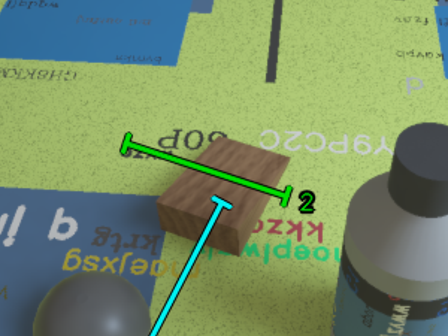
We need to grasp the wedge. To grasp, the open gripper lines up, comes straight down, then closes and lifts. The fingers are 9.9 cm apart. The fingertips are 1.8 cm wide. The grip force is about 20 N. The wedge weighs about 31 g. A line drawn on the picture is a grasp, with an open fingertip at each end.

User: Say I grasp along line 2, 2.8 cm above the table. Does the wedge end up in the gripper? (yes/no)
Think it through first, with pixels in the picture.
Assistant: Open fingertips: (126, 143) and (286, 196)
Way in: clear.
Between the pads: nothing. They close 0.8 cm short of it.
Answer: no
